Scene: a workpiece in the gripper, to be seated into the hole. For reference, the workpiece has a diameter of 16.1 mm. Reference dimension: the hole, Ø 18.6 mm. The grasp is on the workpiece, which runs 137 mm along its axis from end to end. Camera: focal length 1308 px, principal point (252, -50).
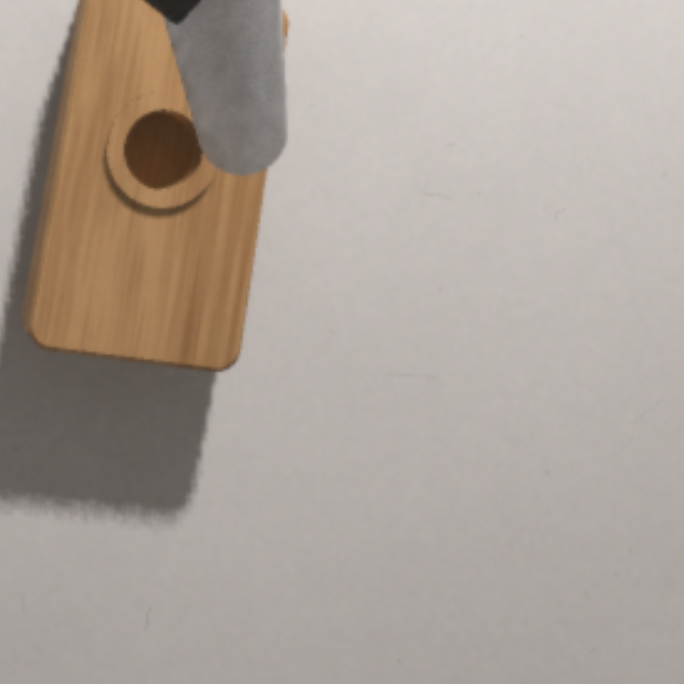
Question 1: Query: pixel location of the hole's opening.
(163, 149)
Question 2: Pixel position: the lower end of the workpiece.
(242, 130)
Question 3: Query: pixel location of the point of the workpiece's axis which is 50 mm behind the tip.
(226, 35)
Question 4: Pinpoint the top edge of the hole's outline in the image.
(164, 109)
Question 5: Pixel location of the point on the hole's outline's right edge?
(202, 149)
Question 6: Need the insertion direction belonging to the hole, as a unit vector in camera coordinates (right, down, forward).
[-0.24, 0.16, 0.96]
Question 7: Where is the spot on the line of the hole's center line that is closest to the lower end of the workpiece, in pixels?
(238, 142)
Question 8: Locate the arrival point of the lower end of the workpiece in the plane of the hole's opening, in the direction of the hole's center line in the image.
(166, 140)
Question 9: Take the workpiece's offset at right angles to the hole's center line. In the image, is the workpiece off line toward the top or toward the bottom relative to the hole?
Toward the top
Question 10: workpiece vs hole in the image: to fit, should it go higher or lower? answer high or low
low
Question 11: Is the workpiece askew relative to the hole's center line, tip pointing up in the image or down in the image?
Down
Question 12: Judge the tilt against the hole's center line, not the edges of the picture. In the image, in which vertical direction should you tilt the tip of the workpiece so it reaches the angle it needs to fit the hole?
Up
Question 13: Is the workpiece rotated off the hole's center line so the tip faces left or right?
Right
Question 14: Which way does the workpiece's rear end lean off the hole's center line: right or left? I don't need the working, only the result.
Left
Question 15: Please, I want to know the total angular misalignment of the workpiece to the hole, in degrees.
21°
